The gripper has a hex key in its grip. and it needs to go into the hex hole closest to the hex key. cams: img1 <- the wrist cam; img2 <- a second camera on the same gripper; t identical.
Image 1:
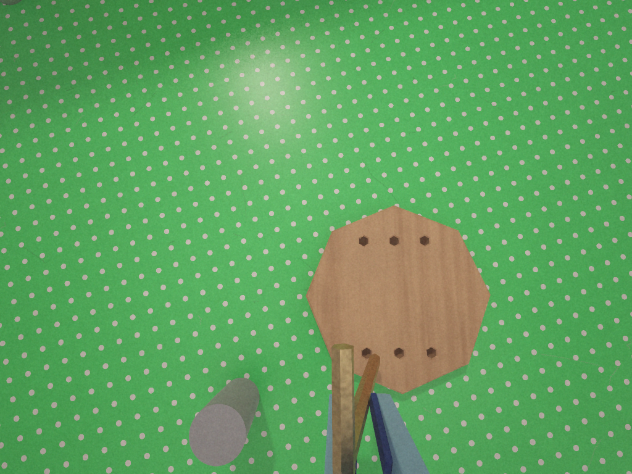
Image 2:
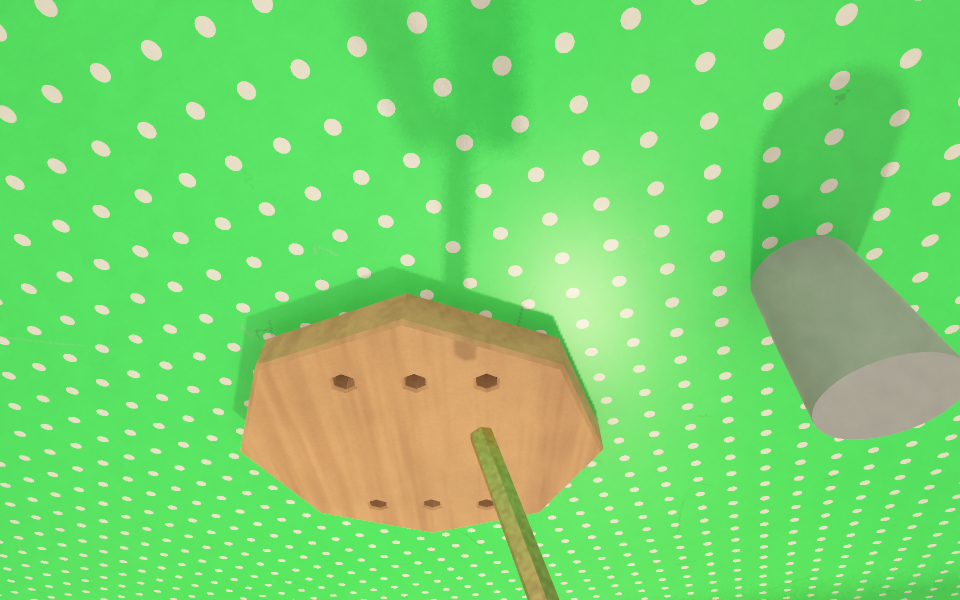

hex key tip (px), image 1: (375, 358)
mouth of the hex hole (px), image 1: (367, 353)
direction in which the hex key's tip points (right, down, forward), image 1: [0.30, 0.11, 0.95]
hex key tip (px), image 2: (480, 433)
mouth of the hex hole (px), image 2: (486, 383)
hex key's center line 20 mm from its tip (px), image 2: (509, 509)
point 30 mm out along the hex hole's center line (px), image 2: (487, 493)
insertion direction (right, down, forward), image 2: [0.00, -0.67, 0.74]
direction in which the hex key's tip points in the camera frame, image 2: [-0.30, -0.63, 0.72]
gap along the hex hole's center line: 14.0 mm
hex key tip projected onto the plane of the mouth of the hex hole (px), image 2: (480, 386)
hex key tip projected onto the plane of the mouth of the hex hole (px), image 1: (369, 351)
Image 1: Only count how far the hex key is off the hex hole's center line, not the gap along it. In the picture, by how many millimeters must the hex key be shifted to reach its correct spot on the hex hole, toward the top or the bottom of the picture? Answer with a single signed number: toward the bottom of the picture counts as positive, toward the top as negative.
+1.4 mm
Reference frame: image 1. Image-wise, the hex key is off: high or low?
High
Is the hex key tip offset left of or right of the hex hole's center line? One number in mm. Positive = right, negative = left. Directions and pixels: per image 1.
1.6
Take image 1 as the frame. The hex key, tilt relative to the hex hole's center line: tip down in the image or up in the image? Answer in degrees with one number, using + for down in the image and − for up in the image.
-1
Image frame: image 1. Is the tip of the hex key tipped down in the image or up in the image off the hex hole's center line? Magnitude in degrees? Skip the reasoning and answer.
1 degree up
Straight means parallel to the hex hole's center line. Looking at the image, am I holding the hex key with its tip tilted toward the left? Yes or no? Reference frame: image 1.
No
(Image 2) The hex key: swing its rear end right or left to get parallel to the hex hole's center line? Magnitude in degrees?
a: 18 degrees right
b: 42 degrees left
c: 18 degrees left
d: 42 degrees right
c
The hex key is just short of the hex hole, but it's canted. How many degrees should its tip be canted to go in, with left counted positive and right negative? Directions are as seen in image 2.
-18°
